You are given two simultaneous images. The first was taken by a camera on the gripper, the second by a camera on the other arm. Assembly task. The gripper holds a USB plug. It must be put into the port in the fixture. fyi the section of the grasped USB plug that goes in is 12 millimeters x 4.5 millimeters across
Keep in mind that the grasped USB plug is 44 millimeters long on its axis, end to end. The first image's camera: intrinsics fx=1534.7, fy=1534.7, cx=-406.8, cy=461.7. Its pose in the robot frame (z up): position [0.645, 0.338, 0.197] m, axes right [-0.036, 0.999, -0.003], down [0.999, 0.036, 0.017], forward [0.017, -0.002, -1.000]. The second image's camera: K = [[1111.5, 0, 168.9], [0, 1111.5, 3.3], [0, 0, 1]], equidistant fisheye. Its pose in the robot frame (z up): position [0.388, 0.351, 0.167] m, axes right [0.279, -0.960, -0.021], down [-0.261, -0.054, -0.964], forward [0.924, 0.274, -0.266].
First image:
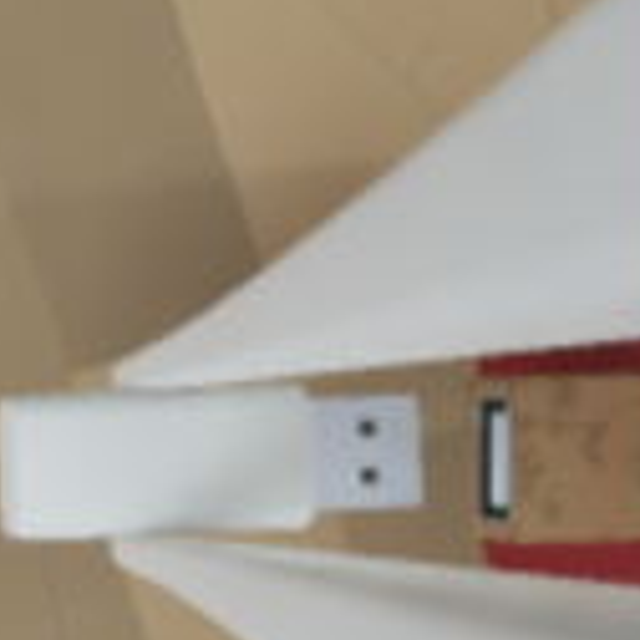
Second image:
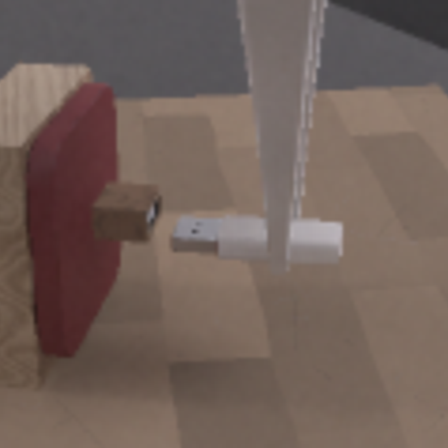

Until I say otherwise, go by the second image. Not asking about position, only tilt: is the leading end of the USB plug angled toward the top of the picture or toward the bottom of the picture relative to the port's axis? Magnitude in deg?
down, 0.3°
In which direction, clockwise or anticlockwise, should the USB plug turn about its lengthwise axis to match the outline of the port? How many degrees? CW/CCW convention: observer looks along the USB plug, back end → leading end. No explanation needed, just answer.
clockwise, 1.0°
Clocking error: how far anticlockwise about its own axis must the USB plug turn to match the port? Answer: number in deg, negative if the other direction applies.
-1.0
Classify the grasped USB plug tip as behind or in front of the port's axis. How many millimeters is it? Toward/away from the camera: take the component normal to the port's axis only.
behind, 1.2 mm
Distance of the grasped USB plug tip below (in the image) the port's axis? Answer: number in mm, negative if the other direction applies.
4.7
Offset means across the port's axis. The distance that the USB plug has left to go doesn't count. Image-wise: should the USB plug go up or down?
Up
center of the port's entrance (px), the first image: (493, 459)
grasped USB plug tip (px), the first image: (410, 450)
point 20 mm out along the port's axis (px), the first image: (303, 464)
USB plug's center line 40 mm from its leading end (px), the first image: (42, 466)
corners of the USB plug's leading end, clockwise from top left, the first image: (397, 395), (419, 394), (424, 505), (402, 504)
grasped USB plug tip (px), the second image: (176, 233)
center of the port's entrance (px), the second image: (153, 214)
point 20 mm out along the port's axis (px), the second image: (227, 219)
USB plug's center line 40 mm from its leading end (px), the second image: (325, 243)
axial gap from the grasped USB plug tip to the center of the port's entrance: 6.2 mm
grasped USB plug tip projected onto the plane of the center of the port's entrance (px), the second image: (153, 231)
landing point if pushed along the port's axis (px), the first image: (467, 448)
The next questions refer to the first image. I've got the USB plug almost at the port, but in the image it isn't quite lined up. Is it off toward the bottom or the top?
top
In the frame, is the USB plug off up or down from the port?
up
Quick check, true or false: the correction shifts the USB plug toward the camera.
True
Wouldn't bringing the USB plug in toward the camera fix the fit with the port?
Yes
